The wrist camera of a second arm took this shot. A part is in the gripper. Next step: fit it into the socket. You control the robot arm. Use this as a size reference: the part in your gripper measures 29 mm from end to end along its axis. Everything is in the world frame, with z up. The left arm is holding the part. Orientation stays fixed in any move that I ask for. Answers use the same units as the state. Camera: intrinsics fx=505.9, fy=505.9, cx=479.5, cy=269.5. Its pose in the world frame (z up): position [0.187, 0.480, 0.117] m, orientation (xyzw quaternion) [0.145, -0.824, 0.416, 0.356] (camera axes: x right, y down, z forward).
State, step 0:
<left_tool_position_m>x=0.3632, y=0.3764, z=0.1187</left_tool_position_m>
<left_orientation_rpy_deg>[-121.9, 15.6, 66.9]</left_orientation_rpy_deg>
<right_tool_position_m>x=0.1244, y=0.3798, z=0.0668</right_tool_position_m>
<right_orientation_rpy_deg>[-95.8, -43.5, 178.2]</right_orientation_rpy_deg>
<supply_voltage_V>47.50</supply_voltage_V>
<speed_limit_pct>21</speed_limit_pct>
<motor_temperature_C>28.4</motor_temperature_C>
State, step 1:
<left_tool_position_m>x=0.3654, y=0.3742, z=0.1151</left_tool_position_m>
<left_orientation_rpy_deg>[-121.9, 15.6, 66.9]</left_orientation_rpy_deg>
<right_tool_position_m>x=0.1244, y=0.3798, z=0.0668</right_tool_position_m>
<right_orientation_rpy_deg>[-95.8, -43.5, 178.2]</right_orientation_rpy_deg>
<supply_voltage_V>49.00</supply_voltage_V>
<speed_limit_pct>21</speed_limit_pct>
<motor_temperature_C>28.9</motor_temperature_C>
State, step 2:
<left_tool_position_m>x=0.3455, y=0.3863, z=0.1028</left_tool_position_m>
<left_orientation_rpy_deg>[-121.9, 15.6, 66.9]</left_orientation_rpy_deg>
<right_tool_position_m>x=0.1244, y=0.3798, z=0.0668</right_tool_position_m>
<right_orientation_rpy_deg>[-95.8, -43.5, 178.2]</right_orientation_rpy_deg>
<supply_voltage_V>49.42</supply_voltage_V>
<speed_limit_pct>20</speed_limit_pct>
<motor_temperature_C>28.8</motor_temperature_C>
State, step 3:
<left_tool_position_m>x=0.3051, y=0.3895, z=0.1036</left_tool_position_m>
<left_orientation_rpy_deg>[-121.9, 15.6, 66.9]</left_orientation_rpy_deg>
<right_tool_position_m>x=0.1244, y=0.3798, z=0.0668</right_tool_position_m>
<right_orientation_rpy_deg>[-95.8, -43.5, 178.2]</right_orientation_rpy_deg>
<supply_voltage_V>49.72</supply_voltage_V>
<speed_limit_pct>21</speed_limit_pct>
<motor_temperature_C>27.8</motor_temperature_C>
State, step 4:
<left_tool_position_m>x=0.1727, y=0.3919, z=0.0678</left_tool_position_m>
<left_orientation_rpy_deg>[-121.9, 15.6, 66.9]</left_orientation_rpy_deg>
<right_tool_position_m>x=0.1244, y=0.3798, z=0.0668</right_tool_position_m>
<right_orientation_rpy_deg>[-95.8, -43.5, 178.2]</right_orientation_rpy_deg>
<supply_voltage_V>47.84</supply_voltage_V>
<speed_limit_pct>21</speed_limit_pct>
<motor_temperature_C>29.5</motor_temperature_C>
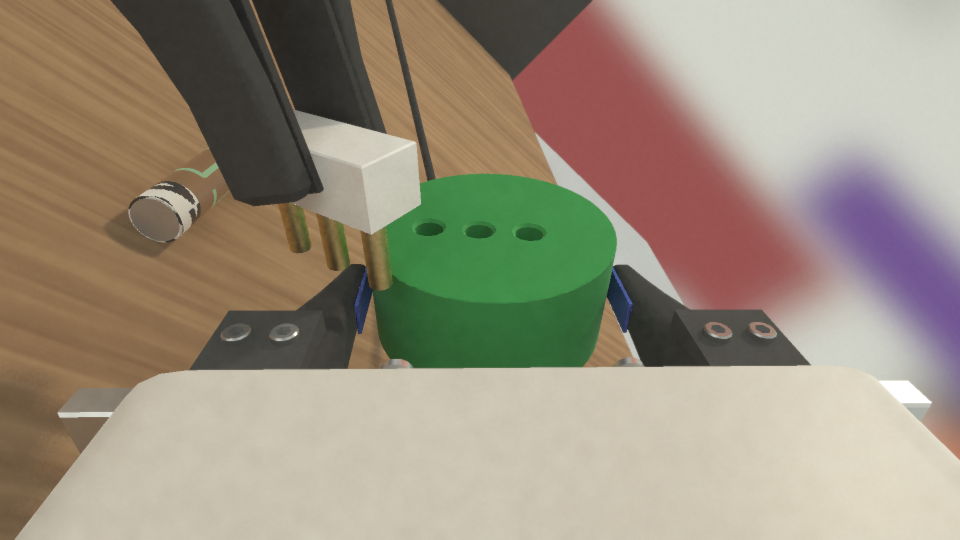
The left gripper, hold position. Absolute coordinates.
x=0.1727, y=0.3919, z=0.0678

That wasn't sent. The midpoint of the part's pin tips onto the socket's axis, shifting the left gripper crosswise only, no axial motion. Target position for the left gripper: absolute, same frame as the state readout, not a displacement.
x=0.1503, y=0.3772, z=0.0884
